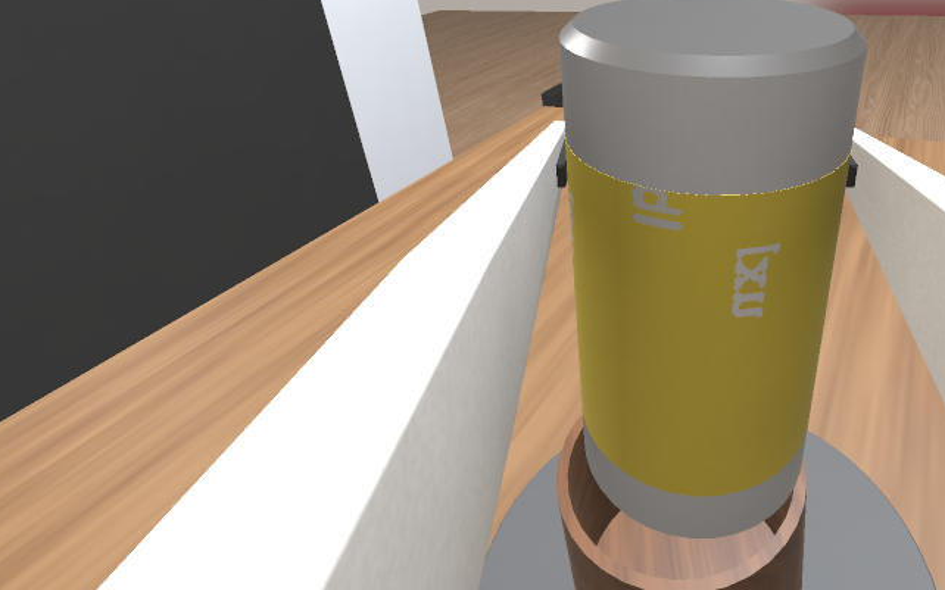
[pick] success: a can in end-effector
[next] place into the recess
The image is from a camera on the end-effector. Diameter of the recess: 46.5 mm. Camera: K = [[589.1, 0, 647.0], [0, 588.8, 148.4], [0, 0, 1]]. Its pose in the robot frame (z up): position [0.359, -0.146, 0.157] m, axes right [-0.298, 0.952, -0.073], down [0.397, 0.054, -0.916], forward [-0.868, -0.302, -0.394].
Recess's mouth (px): [679, 460]
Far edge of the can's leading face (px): [686, 364]
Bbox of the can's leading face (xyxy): [595, 364, 791, 534]
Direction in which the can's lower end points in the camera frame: [0.00, 0.91, 0.41]
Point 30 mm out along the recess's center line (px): [671, 347]
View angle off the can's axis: 39.7°
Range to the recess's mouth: 13.8 cm
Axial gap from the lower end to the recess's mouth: 3.4 mm
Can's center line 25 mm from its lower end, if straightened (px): [686, 342]
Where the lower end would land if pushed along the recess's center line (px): [692, 448]
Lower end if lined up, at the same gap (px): [678, 448]
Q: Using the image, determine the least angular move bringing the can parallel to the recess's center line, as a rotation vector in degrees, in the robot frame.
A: [4, 0, 0]
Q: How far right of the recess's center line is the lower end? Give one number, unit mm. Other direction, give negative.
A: 2.9
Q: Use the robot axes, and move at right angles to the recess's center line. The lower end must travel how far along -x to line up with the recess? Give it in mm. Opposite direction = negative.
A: -3.5
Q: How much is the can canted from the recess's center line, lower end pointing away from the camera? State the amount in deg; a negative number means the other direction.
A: 1.2
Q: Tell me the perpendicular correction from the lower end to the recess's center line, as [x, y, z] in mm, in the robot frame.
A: [3.5, -2.0, 0.0]
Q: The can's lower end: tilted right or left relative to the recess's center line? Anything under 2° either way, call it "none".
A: Left
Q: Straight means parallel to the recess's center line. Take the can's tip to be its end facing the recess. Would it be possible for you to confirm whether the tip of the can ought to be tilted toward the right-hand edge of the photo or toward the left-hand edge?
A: It ought to be tilted toward the right-hand edge.
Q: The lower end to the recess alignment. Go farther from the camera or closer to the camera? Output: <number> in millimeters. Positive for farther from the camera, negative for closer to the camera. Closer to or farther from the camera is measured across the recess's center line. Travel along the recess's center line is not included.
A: -2.8
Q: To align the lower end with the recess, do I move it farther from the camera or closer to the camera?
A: Closer
